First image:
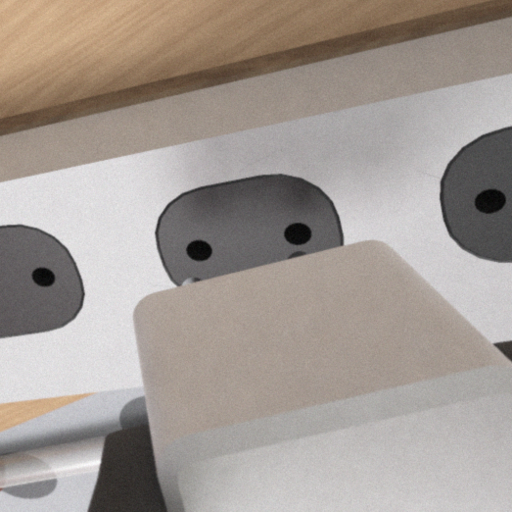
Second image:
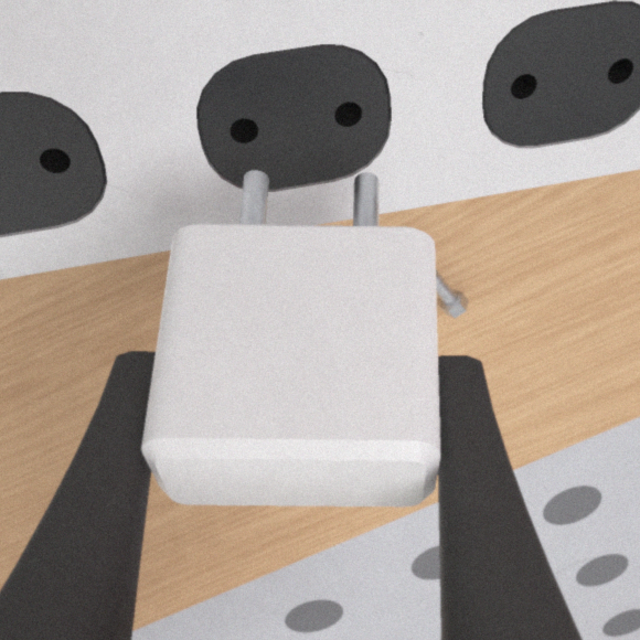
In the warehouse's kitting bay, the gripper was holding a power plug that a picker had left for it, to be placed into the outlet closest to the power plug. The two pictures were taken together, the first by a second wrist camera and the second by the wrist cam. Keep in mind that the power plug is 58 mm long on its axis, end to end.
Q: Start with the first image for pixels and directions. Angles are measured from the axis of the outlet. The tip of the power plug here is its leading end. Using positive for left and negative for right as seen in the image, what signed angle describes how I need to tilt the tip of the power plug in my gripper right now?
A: -11°
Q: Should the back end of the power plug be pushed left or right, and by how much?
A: Left, 11°
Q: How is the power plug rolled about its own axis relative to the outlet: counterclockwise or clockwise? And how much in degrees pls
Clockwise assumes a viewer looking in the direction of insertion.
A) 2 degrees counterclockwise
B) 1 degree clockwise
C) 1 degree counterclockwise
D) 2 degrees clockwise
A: D
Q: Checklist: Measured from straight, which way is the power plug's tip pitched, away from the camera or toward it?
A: The tip is pitched 12° away from the camera.
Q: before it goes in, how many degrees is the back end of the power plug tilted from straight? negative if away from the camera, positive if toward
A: +12°
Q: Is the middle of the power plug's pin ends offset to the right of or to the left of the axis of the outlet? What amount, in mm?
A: 0.6 mm left
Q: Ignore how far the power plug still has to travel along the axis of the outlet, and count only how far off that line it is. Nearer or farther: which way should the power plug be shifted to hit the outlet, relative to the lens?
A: Farther
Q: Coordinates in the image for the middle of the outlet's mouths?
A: [247, 242]
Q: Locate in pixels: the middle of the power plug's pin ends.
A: [245, 274]
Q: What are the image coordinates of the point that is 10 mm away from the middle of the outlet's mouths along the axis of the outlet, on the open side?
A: [248, 273]
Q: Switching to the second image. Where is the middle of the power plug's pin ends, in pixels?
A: [311, 178]
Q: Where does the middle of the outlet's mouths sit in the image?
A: [296, 122]
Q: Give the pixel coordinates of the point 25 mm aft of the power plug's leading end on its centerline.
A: [305, 295]
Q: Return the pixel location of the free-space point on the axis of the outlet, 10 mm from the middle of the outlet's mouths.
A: [305, 155]
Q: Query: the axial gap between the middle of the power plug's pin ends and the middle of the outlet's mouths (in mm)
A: 13.5
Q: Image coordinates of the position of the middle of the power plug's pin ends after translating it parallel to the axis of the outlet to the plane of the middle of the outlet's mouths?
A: [299, 133]
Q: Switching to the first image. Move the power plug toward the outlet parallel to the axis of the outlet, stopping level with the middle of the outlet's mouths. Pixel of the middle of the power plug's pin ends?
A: [243, 232]
